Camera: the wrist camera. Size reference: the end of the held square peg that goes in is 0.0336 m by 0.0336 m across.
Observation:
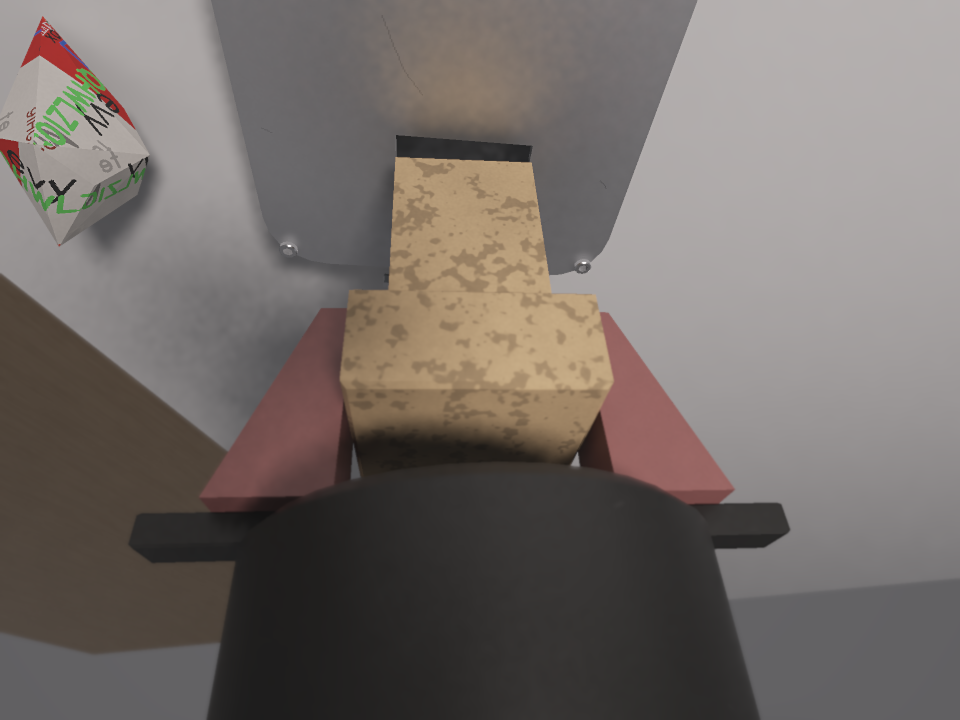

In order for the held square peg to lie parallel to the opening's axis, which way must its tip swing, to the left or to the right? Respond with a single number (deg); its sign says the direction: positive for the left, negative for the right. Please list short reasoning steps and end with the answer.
Tip at (460, 209)
50 mm back along its center line: (466, 362)
If it were straight, that would be at (462, 356)
The difference has a component of 3.9 px to the right
At about 4.52 px/mm, that's 3.9 / 4.52 = 0.9 mm
Its rear end leans asin(0.9 / 50) = 1° that way, so its tip points to the left
Answer: -1
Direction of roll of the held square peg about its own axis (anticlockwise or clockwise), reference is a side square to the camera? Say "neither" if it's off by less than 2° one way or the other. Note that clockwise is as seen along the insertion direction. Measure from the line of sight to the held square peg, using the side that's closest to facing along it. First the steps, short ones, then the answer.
Across its tip, its midline runs from (402, 207) to (517, 211)
Square to the camera, that would run from (402, 211) to (517, 207)
So it's rolled about 5° clockwise
Answer: clockwise
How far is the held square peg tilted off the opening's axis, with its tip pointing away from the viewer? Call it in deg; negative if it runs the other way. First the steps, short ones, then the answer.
If it were straight, the held square peg would be seen about 39° from end-on
It's seen about 41° from end-on
Its rear end leans 41 - 39 = 2° away from the viewer, so its tip points toward the viewer
Answer: -2
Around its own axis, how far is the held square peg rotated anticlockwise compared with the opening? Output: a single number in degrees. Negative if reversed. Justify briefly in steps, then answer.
Across its tip, its midline runs from (402, 207) to (517, 211)
Matched to the opening, that would run from (402, 206) to (517, 212)
So it's rolled about 1° anticlockwise
Answer: 1
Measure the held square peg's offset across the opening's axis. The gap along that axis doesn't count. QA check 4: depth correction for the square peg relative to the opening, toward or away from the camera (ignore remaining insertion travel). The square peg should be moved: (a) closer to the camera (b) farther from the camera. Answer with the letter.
b
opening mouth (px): (459, 197)
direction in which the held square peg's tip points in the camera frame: [-0.05, -0.83, 0.56]
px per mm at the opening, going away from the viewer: 3.0
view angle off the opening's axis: 38°
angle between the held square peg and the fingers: 0°
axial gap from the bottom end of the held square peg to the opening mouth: 6.7 mm
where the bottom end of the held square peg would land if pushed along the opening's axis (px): (460, 193)
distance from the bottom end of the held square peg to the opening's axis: 1.1 mm
